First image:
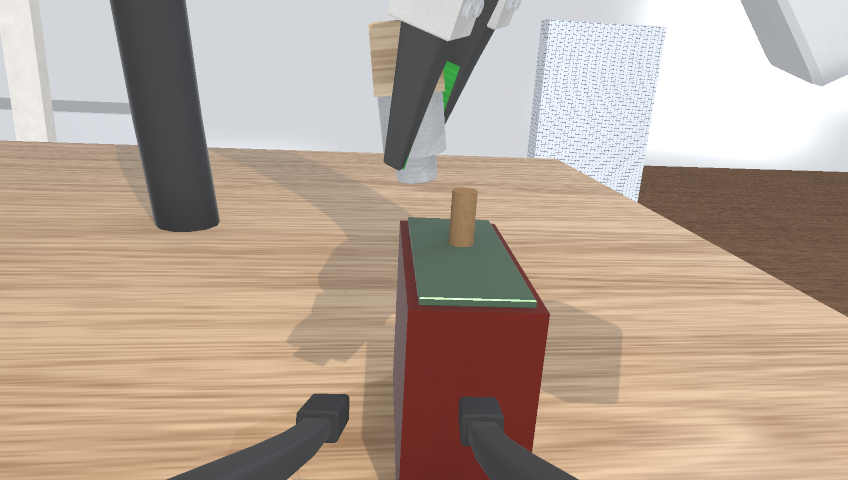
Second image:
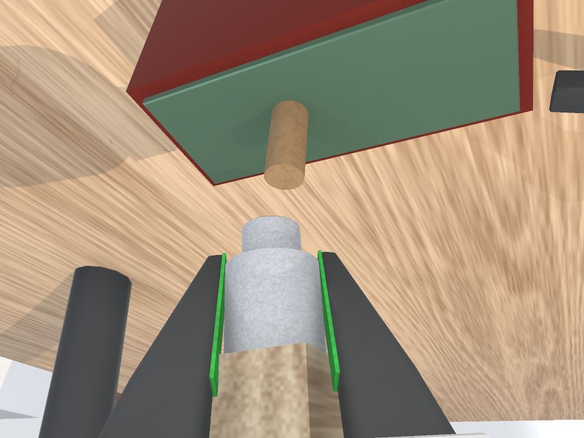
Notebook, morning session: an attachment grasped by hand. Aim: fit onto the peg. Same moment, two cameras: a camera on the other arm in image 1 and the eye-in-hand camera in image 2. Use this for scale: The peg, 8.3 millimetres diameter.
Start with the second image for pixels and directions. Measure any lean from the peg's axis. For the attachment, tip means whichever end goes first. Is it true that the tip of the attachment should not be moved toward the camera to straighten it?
Yes
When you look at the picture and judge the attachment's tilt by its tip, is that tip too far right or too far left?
The tip is too far left.
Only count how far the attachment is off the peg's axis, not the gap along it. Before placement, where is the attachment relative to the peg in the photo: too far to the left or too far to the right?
It's too far to the left.
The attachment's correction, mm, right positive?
1.8 mm
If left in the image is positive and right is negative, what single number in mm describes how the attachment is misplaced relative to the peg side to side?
+1.8 mm
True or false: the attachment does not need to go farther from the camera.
True
